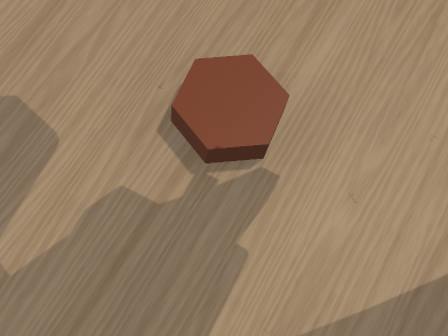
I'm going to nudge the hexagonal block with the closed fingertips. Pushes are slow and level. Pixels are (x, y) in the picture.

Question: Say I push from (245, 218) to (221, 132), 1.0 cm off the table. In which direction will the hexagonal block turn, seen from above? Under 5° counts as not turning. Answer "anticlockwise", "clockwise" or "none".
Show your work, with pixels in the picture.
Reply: In the picture, it goes mostly up.
The center of mass is at (229, 108).
The push's line passes left of the center of mass.
Pushing up, left of the center of mass, turns it clockwise.
Answer: clockwise
